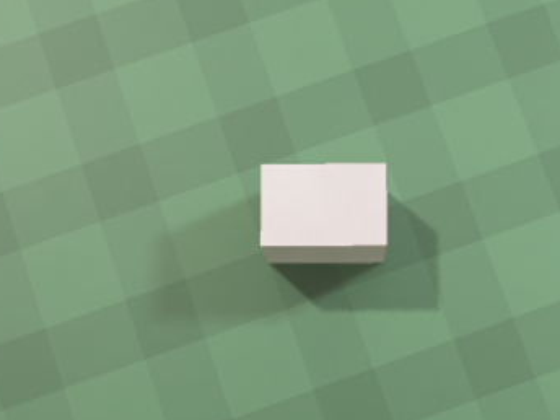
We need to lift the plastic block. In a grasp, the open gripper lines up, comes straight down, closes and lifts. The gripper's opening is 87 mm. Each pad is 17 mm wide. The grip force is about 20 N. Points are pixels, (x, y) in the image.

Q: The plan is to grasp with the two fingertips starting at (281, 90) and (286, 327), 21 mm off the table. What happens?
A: It's held firmly, and lifts cleanly.
